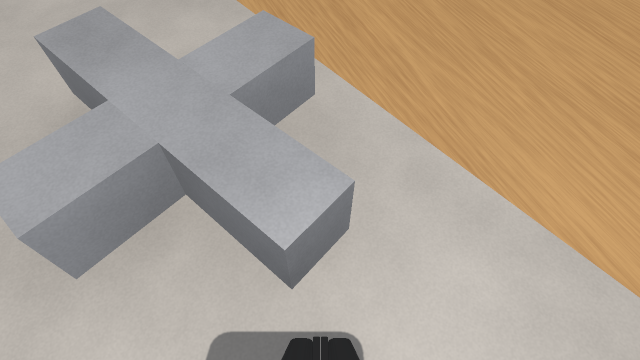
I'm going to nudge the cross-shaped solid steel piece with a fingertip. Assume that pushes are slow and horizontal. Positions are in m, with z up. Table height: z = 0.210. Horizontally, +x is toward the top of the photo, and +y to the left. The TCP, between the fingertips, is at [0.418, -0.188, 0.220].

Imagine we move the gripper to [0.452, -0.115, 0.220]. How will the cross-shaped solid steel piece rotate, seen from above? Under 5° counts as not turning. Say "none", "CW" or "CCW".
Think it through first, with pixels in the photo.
The push goes from [320, 350] to [51, 215].
In the photo, it goes mostly left.
The center of mass is at [182, 127]. Projected to the push's height, it's at [183, 131].
The push's line passes below the center of mass.
Pushing left, below the center of mass, turns it clockwise.
Answer: CW
